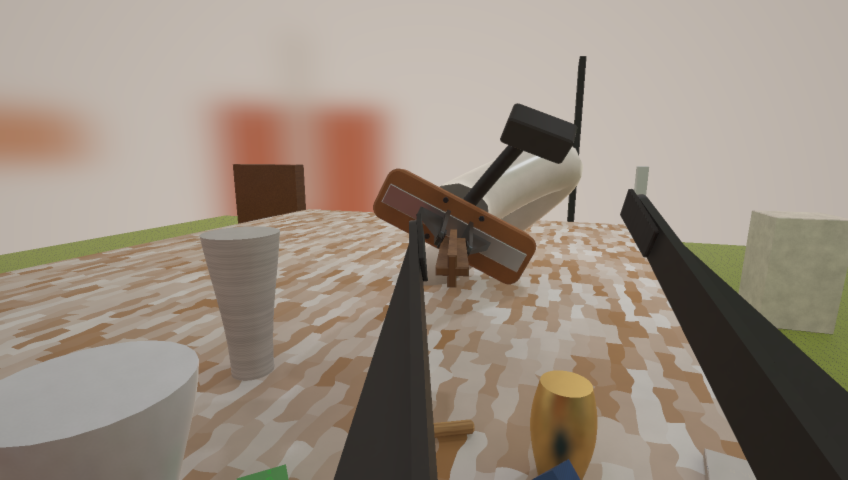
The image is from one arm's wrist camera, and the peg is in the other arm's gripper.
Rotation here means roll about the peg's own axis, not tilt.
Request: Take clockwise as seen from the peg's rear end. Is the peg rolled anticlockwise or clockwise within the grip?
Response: clockwise

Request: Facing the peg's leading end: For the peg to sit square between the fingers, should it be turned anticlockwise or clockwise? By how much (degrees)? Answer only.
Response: 27° clockwise
